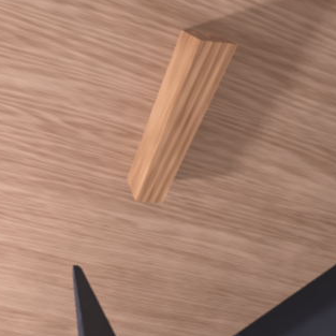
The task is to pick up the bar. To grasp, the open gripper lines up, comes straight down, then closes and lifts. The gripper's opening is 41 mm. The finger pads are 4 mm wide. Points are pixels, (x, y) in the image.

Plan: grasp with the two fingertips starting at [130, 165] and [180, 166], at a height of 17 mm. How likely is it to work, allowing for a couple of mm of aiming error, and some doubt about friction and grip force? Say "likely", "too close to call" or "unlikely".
likely
